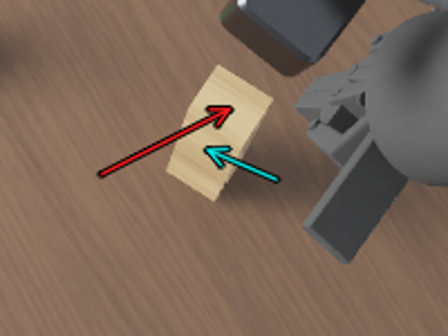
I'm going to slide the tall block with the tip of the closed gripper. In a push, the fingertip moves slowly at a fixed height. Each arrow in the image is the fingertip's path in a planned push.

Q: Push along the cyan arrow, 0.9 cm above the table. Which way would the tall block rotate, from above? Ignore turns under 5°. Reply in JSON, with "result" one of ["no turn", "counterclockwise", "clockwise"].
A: {"result": "counterclockwise"}
